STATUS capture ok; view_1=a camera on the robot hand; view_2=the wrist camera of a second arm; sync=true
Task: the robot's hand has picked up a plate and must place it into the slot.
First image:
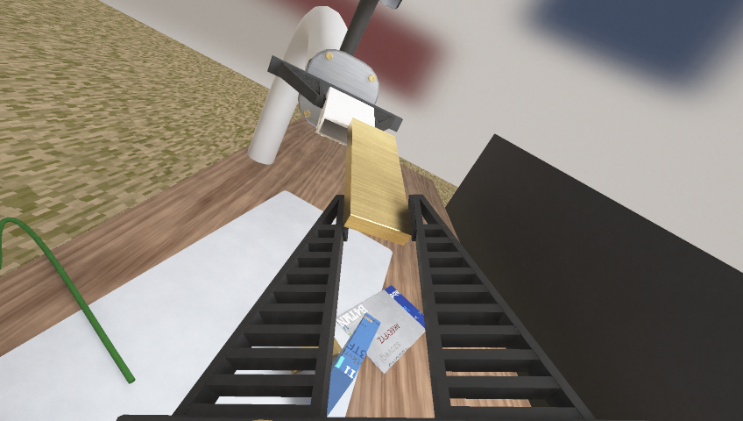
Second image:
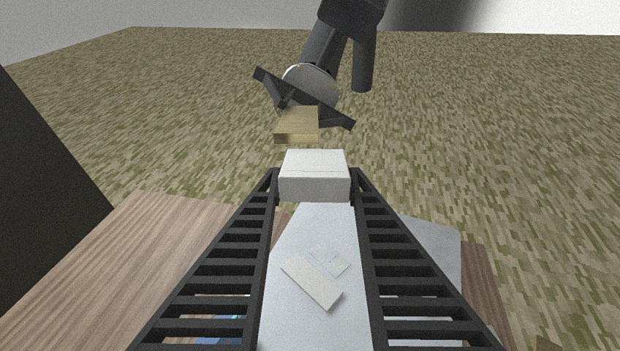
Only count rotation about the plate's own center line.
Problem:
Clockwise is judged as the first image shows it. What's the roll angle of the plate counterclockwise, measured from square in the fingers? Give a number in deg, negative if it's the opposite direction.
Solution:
-28
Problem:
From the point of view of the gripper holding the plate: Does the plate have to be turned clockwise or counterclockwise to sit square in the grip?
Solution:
Counterclockwise
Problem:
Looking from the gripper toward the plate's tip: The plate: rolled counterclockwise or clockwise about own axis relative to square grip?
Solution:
Clockwise
